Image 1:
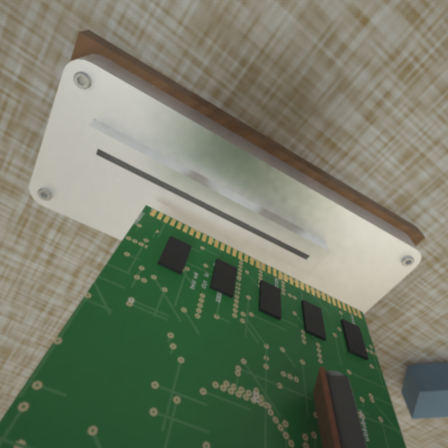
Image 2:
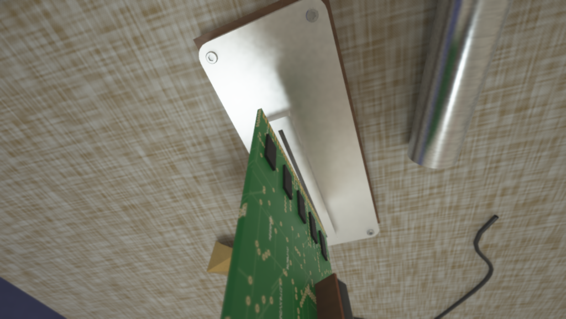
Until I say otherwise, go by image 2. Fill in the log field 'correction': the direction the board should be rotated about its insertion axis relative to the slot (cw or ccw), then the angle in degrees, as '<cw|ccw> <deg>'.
cw 2

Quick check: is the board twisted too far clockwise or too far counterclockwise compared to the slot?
counterclockwise

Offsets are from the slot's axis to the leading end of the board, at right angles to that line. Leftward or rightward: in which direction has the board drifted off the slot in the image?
Leftward

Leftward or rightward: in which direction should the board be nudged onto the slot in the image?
Rightward

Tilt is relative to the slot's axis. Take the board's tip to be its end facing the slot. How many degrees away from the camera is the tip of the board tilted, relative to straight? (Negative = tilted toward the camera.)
-4°

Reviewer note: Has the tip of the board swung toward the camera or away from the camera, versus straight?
The tip has swung 4° toward the camera.

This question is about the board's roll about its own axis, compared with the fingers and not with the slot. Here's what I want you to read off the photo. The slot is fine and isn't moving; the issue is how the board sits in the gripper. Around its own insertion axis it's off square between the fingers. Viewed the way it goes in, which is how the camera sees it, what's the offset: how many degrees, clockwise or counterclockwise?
27 degrees clockwise

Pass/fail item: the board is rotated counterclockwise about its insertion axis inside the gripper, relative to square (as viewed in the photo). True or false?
False

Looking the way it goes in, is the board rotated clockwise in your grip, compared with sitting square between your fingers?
Yes

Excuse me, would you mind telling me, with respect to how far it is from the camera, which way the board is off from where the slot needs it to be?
Too near the camera

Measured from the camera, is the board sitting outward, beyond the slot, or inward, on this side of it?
Inward
